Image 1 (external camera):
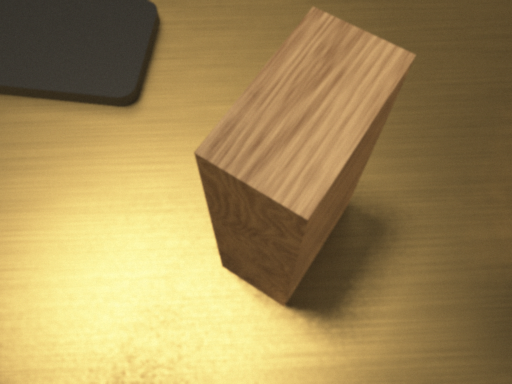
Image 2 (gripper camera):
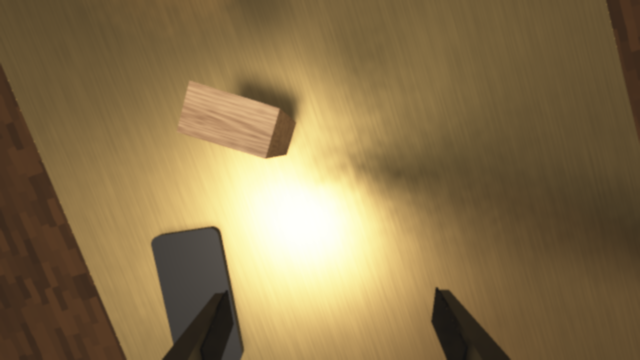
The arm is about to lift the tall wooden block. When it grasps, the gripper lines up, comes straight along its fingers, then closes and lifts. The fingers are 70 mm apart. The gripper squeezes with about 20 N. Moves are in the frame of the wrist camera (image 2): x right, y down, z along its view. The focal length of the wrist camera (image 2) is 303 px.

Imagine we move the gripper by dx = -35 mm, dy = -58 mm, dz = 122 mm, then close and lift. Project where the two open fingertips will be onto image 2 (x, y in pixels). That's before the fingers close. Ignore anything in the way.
(231, 162) and (324, 159)

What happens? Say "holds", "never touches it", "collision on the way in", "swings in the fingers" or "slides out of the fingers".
slides out of the fingers
